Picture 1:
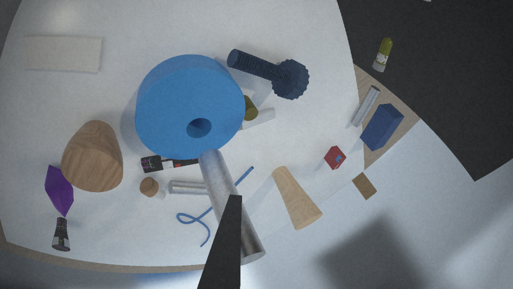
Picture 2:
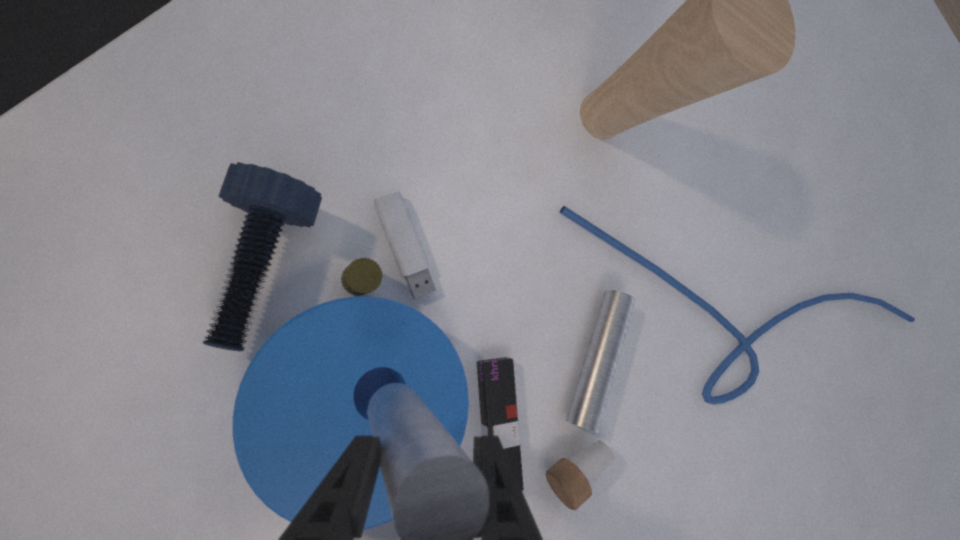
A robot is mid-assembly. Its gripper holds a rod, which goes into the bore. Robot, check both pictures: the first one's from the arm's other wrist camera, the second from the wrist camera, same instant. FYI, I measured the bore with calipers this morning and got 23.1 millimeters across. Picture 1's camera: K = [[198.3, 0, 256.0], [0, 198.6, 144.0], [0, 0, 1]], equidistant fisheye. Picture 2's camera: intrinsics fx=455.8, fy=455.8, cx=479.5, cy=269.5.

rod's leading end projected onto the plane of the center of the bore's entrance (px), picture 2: (377,393)
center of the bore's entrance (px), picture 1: (199,128)
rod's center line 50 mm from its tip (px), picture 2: (417,455)
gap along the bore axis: 36 mm

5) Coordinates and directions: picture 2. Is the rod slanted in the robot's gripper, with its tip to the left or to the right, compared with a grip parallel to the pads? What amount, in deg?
left, 17 degrees
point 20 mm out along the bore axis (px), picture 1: (204,144)
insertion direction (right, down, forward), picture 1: [-0.40, -0.70, 0.59]
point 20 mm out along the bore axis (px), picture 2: (389,402)
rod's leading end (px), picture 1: (210,158)
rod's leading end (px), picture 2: (394,409)

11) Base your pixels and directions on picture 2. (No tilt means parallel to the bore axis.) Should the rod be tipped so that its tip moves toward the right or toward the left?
Its tip should move toward the left.
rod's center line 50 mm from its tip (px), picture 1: (231,215)
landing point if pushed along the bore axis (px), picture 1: (199,127)
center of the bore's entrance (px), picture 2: (381,394)

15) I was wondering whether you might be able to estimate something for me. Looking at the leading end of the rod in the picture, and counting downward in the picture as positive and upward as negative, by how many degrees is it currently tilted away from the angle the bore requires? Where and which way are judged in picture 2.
-2°

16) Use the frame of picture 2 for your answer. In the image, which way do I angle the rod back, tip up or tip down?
Tip down

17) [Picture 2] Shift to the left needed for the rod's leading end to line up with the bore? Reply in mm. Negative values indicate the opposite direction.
-2

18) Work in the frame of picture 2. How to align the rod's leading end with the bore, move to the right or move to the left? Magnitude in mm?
right, 2 mm

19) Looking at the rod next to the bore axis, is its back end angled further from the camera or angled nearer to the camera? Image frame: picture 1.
nearer

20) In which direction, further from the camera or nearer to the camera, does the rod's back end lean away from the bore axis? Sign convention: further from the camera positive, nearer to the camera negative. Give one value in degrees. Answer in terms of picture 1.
-5
